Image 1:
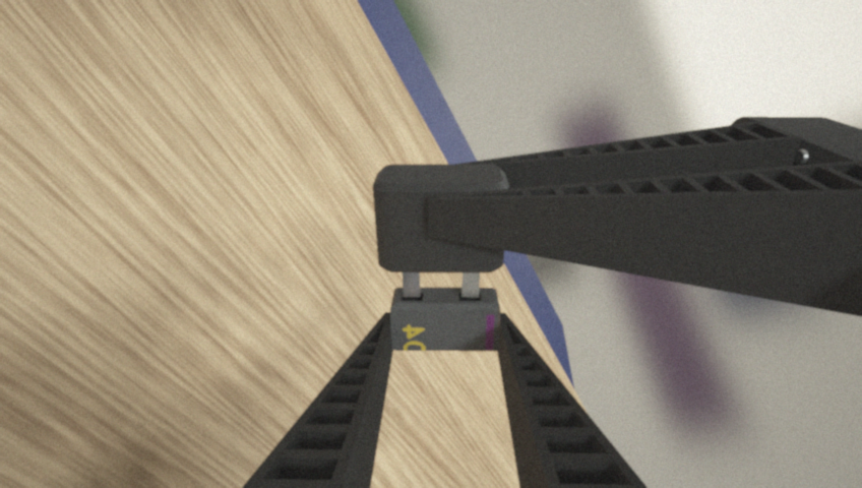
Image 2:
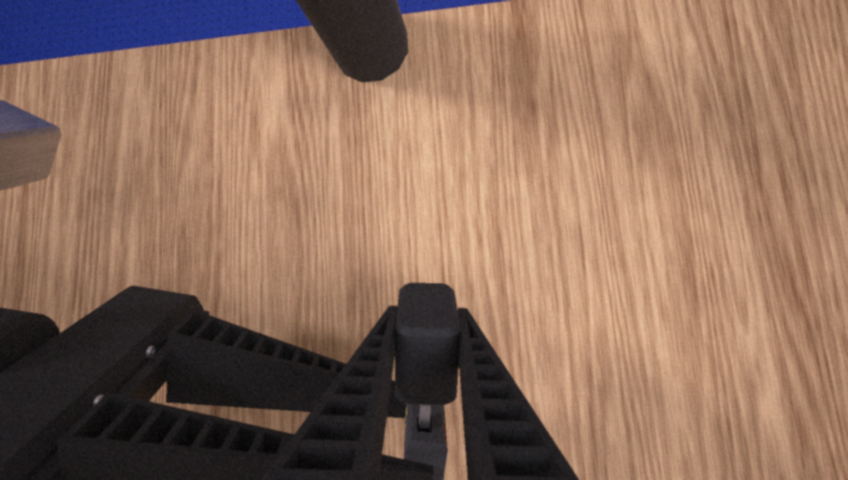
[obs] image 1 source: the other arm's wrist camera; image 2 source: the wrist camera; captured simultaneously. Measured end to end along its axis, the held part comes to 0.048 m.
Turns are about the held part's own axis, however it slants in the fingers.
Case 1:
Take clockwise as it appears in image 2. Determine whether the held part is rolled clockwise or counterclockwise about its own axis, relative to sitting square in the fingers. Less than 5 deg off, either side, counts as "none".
none
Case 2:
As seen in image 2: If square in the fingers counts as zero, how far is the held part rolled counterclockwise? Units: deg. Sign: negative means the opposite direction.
2
